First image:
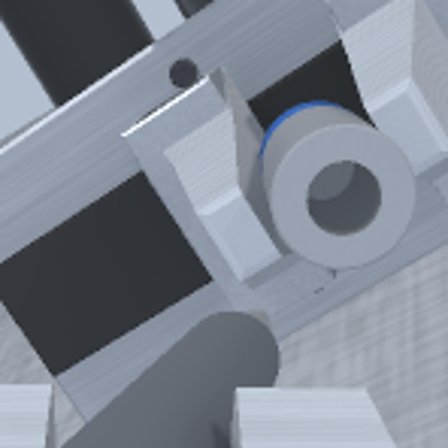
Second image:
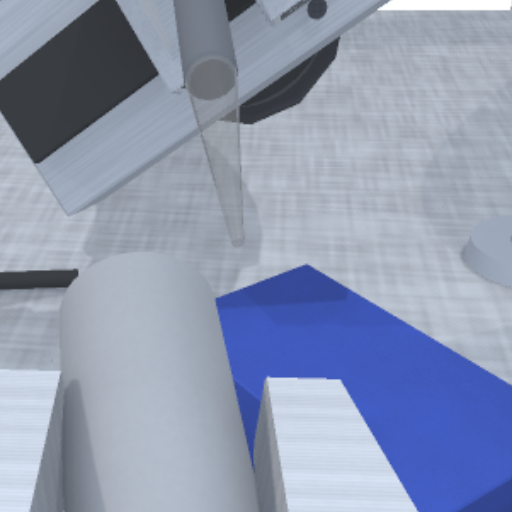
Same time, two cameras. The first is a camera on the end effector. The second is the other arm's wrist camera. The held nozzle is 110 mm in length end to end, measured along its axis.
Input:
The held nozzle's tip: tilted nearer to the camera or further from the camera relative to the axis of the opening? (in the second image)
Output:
Further
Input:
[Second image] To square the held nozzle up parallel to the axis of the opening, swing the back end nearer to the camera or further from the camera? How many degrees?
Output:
8° further
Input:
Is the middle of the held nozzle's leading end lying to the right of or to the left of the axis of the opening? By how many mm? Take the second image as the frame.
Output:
13.9 mm right
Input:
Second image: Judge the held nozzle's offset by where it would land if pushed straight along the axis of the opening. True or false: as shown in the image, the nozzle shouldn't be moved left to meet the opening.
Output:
False
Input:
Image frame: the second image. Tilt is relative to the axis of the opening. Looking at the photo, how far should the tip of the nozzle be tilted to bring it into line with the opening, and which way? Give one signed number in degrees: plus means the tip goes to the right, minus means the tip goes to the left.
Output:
3°
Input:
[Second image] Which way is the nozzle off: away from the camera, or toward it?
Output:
away
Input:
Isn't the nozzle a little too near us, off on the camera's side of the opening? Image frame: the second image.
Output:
No
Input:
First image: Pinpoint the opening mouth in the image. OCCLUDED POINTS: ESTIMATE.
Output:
x=343, y=198
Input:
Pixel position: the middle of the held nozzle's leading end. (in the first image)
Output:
x=261, y=317
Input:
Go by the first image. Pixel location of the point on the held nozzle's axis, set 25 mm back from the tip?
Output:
x=242, y=343
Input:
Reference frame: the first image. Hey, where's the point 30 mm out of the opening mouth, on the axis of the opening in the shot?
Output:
x=369, y=234
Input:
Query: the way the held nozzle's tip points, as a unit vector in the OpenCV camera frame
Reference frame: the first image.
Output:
[0.18, -0.19, 0.96]
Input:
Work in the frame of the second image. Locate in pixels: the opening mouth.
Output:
x=137, y=314
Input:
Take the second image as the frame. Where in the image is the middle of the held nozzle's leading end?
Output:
x=238, y=242
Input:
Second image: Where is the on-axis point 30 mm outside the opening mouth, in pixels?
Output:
x=120, y=173
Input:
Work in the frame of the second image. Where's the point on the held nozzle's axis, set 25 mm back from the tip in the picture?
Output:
x=218, y=125
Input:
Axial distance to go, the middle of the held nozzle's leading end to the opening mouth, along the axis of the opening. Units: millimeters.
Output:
17.6 mm
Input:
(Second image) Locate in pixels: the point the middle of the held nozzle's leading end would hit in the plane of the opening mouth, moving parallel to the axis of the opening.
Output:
x=262, y=331
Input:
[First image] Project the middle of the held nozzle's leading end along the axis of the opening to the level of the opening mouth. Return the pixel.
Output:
x=256, y=289
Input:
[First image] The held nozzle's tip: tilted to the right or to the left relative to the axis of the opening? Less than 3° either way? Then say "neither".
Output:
Right
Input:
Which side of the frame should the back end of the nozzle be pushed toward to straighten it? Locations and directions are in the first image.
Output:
Right
